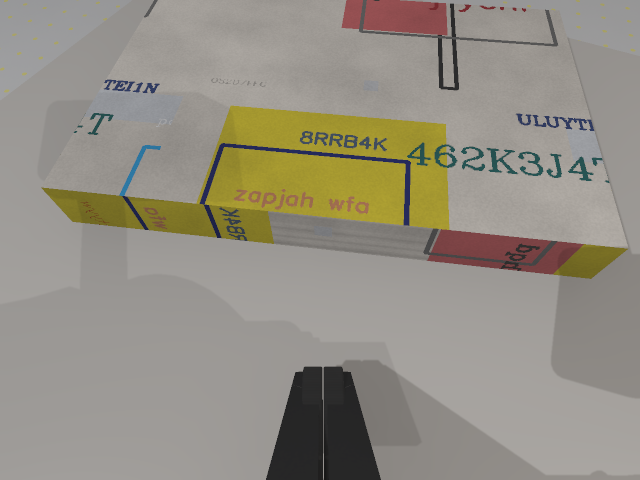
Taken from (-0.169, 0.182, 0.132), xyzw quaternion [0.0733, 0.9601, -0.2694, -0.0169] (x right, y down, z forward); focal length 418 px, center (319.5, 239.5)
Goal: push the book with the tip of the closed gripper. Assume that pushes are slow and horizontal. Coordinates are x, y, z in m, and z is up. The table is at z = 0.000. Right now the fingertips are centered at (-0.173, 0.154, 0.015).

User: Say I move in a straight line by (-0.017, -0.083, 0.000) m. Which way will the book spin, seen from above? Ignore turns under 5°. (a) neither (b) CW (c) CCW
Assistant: a

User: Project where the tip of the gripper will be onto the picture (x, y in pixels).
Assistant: (334, 147)

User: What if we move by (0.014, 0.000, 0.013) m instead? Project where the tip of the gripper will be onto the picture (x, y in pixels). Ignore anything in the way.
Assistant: (268, 372)

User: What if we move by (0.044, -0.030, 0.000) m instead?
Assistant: (162, 298)

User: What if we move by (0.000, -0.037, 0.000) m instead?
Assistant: (305, 259)

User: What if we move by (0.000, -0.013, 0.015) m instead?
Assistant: (315, 312)
